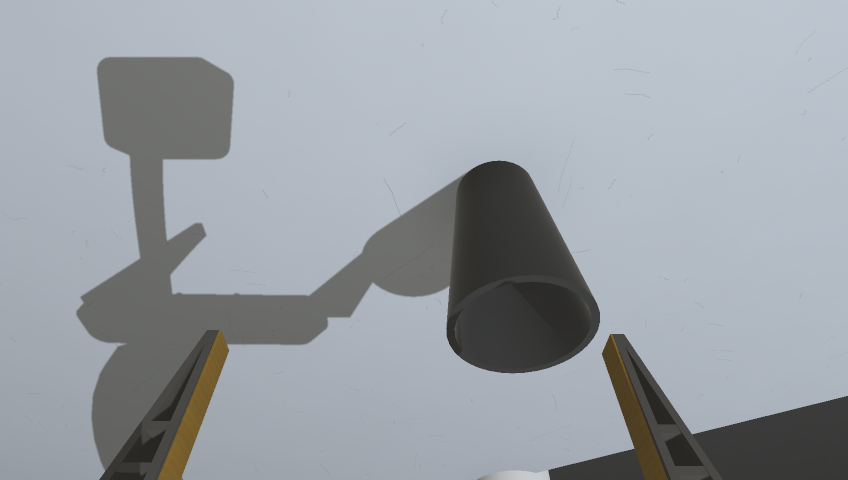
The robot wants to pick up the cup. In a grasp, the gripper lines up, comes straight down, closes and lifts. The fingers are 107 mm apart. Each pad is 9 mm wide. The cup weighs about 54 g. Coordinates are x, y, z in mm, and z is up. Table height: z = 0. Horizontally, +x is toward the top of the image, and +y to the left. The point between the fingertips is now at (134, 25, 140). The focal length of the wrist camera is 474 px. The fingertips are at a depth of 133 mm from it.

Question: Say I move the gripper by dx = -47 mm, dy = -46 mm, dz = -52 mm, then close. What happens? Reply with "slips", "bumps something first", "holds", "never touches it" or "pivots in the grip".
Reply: holds

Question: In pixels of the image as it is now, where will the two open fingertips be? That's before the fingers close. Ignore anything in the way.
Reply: (401, 309) and (649, 311)
